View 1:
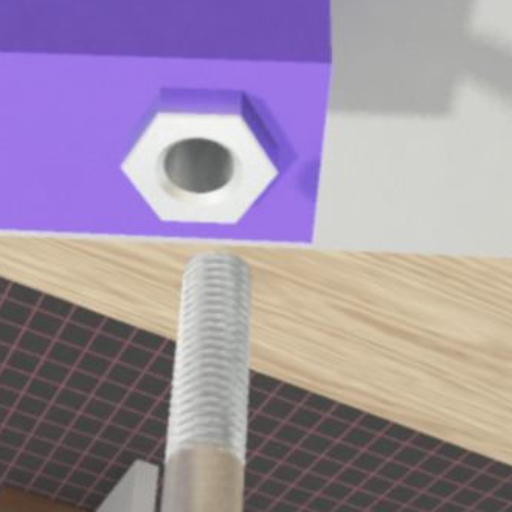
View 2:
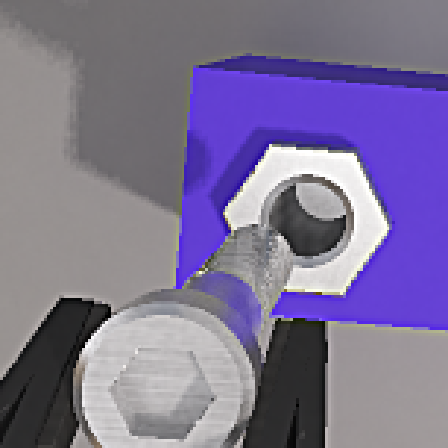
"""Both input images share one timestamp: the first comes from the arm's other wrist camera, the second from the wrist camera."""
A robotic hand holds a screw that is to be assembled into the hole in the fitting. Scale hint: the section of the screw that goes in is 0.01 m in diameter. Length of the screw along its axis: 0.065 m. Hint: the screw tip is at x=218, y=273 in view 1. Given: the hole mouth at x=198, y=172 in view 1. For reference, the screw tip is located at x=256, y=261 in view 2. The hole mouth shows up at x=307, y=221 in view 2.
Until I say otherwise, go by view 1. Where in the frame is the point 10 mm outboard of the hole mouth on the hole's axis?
x=194, y=214
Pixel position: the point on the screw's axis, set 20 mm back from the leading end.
x=210, y=380
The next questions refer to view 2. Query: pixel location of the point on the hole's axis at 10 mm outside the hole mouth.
x=300, y=231
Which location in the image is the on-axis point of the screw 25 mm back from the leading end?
x=228, y=299
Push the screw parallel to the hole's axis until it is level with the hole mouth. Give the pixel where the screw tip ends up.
x=277, y=232
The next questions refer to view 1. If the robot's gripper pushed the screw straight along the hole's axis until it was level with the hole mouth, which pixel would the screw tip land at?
x=225, y=163
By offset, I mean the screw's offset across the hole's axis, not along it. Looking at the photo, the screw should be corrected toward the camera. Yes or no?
No
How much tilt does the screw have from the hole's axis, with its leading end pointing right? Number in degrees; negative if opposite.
0
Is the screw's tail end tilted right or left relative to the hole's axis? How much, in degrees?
0°
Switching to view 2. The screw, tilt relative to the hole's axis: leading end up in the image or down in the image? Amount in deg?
0°
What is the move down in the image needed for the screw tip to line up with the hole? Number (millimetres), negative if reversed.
-1.6
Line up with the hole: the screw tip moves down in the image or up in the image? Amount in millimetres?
1.6 mm up
